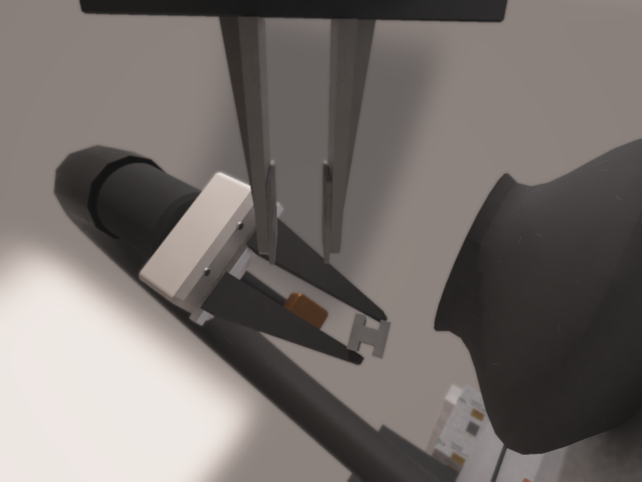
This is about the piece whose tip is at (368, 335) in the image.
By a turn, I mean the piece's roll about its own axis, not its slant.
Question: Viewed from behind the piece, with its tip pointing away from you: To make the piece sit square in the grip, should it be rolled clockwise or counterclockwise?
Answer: counterclockwise
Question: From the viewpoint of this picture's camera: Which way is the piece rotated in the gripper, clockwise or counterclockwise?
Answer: counterclockwise
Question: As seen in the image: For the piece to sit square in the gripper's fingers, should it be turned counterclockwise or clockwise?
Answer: clockwise
